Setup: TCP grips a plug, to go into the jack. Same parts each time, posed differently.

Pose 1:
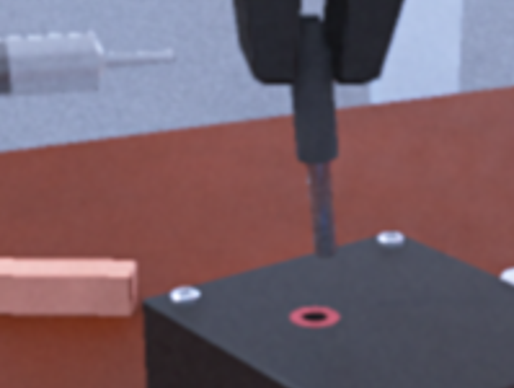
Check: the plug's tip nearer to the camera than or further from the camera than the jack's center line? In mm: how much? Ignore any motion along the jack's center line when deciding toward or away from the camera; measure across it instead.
further, 3.5 mm
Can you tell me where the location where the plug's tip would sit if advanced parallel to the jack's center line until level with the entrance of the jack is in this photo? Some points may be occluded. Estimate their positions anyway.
(325, 309)
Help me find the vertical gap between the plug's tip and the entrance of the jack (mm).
10.2 mm

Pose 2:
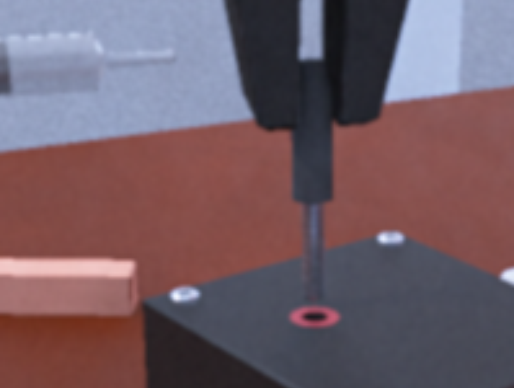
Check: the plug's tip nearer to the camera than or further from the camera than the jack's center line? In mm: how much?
further, 5.0 mm
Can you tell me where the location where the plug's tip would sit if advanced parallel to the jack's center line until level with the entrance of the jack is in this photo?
(313, 305)
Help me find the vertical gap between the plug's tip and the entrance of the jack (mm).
1.4 mm

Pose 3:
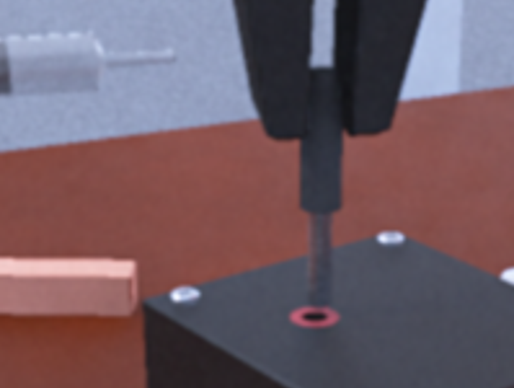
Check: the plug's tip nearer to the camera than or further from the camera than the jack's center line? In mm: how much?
further, 1.0 mm
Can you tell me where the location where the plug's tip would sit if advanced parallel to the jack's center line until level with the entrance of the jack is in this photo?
(319, 314)
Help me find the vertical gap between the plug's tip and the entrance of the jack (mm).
1.6 mm

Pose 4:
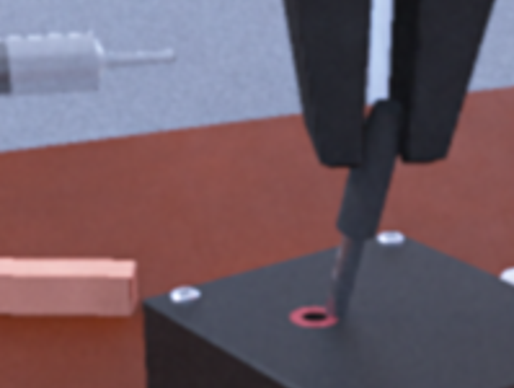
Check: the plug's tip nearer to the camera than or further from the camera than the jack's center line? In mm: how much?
further, 0.4 mm
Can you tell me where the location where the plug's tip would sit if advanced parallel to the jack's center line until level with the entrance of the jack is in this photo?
(335, 316)
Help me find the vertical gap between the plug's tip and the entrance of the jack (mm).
0.6 mm

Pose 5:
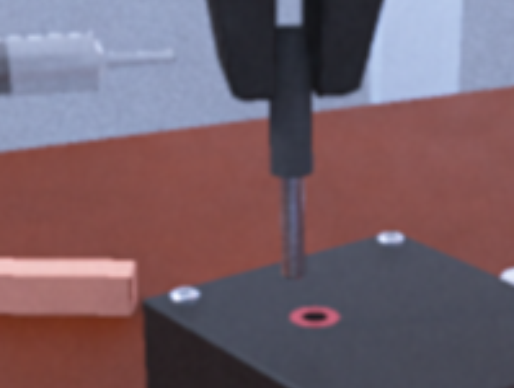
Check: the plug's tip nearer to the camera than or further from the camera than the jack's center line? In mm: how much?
nearer, 5.2 mm
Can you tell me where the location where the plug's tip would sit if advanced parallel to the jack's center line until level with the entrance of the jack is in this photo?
(293, 329)
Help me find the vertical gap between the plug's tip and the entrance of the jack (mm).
9.5 mm

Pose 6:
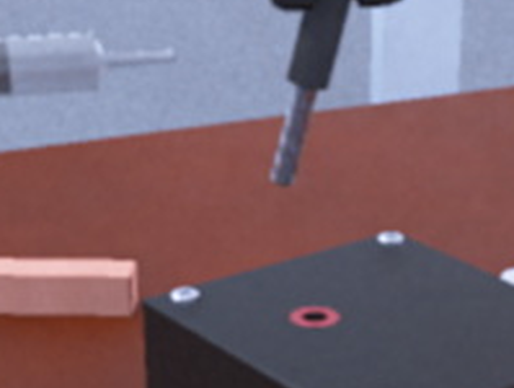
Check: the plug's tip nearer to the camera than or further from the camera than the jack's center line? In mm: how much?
further, 4.6 mm
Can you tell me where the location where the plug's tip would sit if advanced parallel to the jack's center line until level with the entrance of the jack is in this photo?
(281, 306)
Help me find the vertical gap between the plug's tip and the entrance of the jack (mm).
22.5 mm

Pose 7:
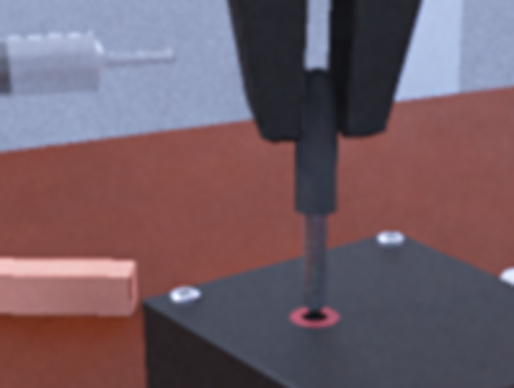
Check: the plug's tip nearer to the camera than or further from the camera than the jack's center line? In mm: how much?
0.0 mm
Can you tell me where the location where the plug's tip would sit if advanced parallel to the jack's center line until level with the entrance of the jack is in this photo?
(314, 316)
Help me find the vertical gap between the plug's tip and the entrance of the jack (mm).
1.5 mm

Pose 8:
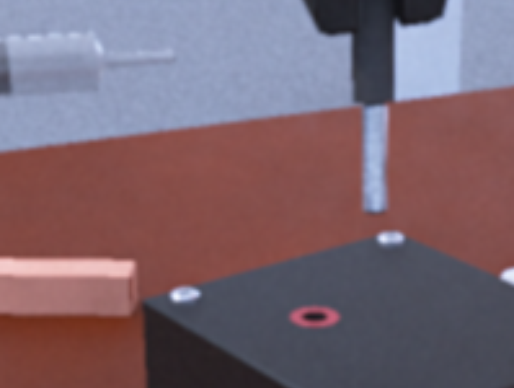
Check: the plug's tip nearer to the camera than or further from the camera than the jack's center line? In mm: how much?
nearer, 0.4 mm
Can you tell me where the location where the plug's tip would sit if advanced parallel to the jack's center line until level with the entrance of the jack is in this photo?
(372, 318)
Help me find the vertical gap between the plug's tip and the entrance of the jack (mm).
19.1 mm
